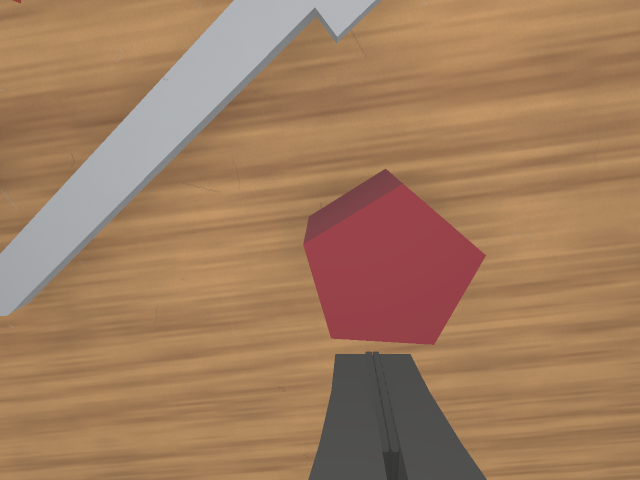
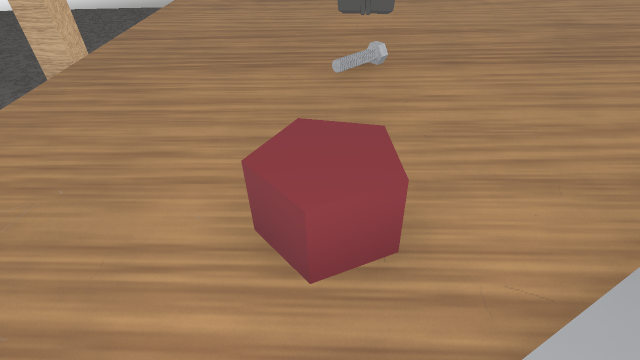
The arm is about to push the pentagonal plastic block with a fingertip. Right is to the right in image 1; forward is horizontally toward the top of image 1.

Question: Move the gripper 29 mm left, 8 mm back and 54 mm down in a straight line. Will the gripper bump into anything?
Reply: No.
